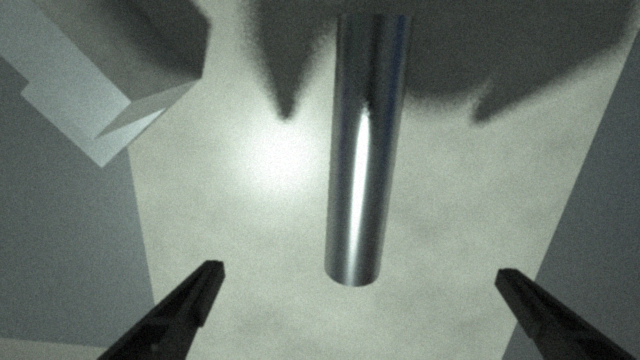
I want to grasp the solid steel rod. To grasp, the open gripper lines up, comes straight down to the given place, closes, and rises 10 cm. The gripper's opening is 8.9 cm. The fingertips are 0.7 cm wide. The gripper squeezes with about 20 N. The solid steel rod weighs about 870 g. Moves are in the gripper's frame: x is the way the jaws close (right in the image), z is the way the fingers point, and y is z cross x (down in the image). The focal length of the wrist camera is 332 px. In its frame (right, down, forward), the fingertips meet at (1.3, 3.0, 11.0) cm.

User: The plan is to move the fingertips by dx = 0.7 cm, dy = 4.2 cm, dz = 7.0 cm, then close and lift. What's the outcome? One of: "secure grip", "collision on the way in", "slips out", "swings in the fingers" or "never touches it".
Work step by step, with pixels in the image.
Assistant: Open fingertips: (281, 249) and (436, 253)
Their height above the table: 1.7 cm
Way in: clear.
The fingers overlap it by 1.6 cm from their tips.
Width at the pads: 3.2 cm
Once gripped, the pads press on it about 5° from head-on.
Weight: about 870 g
Center of mass: (362, 161), 5.5 cm horizontally from the middle of where it's gripped
That's more twist than the pads can resist.
Answer: swings in the fingers

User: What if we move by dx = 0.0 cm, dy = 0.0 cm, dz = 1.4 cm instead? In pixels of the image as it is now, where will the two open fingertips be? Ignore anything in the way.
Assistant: (236, 244) and (478, 250)

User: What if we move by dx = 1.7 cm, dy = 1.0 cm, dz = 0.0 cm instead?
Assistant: (277, 292) and (540, 300)

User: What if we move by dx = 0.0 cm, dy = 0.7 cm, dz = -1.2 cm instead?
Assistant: (215, 312) and (509, 321)

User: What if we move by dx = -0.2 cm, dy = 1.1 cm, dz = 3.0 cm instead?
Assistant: (242, 243) and (452, 249)

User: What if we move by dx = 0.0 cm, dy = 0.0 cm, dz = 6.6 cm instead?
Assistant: (263, 185) and (437, 189)

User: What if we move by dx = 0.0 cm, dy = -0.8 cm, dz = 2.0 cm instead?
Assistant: (238, 217) and (476, 222)

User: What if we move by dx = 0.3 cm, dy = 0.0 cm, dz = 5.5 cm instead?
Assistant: (265, 195) and (451, 199)

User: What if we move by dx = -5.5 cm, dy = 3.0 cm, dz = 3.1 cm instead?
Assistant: (133, 274) and (327, 279)
